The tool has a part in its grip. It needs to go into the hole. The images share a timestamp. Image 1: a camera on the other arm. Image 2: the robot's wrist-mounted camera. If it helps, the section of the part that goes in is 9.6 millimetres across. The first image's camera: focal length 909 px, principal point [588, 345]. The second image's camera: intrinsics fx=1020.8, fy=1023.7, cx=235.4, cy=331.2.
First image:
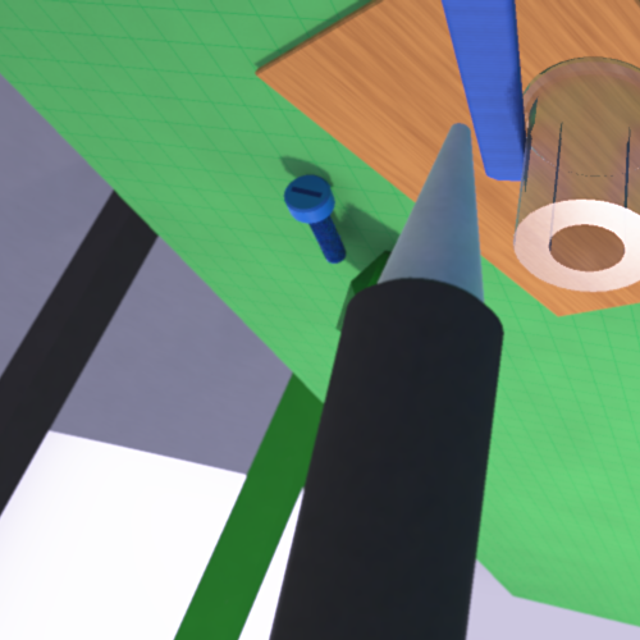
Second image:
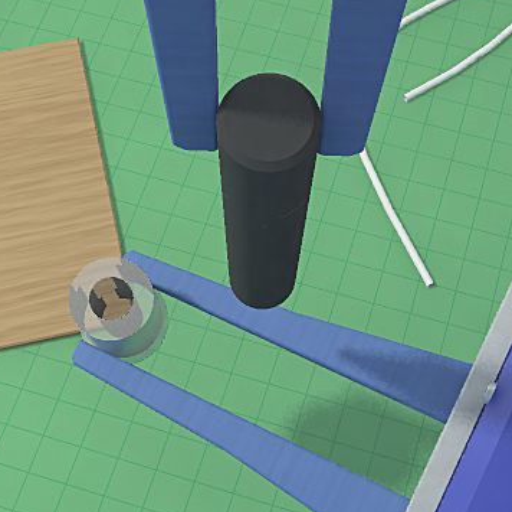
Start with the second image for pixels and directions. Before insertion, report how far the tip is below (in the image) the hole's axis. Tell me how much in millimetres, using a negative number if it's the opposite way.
+3.8
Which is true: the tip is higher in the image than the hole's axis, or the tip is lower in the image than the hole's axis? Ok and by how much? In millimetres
3.8 mm lower
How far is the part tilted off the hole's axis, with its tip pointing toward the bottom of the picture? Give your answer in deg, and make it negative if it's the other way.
0.0
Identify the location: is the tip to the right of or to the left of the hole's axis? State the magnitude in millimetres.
33.6 mm right
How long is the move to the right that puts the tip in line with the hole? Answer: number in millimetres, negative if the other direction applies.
-33.6
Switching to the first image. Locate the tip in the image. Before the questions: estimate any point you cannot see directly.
[460, 130]
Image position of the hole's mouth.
[586, 248]
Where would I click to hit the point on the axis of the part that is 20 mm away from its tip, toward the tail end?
[429, 306]
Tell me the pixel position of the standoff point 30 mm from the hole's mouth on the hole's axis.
[571, 460]
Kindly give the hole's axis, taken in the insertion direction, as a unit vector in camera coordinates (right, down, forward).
[0.05, -0.85, 0.53]
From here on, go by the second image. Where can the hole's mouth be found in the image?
[111, 298]
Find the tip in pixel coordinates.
[261, 303]
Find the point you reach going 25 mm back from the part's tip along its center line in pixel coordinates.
[262, 272]
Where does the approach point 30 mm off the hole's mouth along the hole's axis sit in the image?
[90, 263]
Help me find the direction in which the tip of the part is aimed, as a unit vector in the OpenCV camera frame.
[0.02, 0.20, 0.98]
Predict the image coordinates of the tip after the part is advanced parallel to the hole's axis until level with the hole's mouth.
[260, 314]
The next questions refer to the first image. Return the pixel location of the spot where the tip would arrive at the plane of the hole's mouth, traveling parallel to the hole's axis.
[475, 47]
